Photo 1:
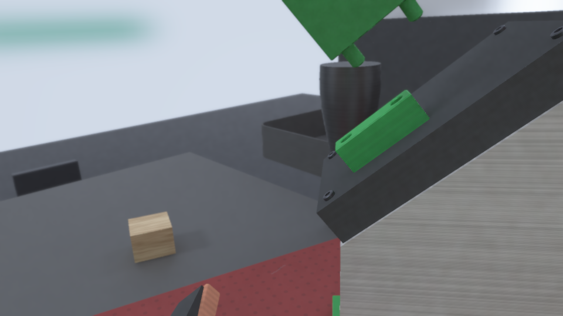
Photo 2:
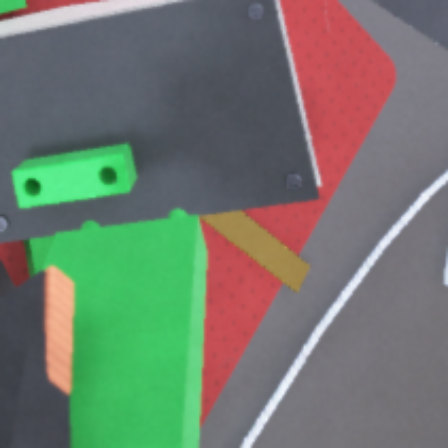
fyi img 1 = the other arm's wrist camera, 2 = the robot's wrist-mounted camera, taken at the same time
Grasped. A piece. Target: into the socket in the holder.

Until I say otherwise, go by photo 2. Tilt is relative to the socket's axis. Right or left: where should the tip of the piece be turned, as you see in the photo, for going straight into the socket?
right
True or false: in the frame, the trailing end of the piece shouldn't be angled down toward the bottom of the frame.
True
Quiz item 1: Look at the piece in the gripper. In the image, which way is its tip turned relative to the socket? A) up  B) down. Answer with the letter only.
A
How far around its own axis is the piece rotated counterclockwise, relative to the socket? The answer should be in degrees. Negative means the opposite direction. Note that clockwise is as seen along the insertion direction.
-1
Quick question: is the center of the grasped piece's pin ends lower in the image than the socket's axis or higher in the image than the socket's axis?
lower
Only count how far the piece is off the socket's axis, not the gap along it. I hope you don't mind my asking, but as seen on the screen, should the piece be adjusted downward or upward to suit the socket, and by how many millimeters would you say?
Upward, 2.3 mm
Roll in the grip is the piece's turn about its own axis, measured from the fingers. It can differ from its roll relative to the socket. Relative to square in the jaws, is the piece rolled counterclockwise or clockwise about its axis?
clockwise
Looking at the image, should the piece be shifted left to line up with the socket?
Yes
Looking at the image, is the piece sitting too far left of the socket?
No
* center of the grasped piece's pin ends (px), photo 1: (387, 41)
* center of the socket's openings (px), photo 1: (370, 119)
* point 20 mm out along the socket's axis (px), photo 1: (332, 73)
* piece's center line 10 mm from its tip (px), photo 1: (368, 15)
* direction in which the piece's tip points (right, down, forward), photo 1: [0.66, 0.67, 0.35]
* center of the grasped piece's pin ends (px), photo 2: (134, 222)
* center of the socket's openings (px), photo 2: (69, 181)
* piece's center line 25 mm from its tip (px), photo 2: (119, 294)
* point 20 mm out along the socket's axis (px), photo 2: (47, 209)
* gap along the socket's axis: 17.5 mm
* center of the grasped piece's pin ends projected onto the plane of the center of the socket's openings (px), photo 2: (146, 196)
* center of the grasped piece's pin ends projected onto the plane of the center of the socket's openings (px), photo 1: (422, 86)
